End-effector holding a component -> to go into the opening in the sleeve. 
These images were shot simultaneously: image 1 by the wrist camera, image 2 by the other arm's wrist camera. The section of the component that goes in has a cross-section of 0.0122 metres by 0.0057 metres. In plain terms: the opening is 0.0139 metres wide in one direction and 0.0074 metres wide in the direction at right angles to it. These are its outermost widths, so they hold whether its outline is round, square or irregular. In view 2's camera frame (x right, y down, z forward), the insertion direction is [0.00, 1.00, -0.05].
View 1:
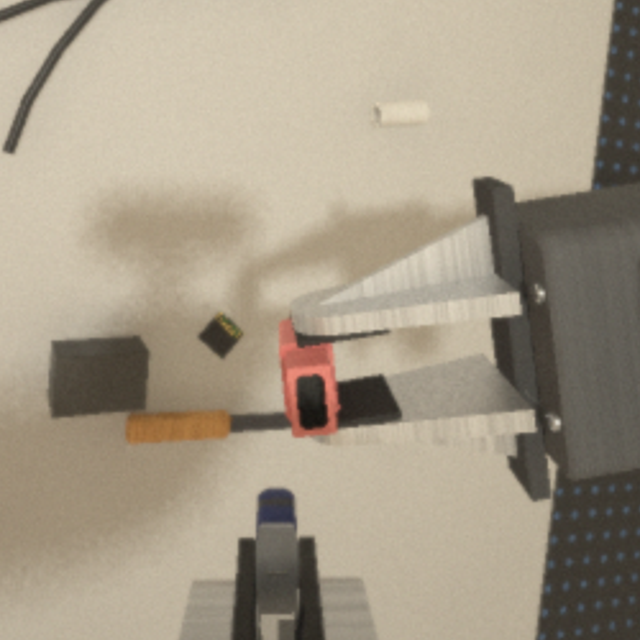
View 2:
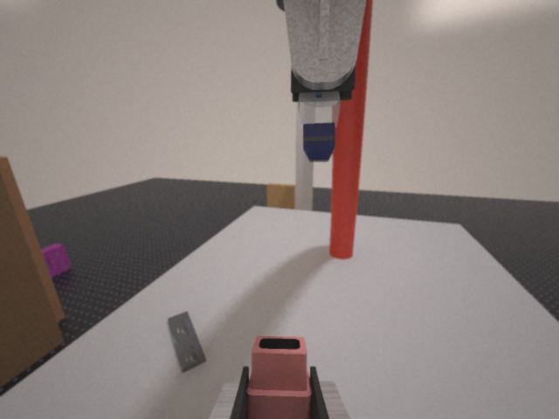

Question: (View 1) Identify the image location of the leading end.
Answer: [276, 509]
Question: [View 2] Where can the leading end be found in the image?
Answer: [319, 160]
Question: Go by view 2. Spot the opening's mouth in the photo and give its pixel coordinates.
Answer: [279, 343]
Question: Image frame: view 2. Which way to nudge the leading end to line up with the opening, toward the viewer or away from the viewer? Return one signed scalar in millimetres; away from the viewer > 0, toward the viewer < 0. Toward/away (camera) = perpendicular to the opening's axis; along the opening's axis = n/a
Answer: -8.6
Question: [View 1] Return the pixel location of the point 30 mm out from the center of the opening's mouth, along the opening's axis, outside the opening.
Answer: [320, 469]
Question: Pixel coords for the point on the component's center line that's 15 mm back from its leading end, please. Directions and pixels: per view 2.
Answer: [318, 122]
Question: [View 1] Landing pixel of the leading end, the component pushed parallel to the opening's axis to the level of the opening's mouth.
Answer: [273, 347]
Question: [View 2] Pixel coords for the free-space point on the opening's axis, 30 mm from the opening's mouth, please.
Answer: [279, 254]
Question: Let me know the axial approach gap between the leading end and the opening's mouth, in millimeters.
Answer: 65.0 mm
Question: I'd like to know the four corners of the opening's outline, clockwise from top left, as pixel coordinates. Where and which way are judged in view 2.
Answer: [260, 338], [299, 338], [300, 349], [257, 348]
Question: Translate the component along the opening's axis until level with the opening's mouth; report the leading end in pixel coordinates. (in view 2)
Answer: [320, 333]
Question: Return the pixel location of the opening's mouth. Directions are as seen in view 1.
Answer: [311, 402]
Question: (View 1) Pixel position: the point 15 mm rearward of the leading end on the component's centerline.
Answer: [277, 578]
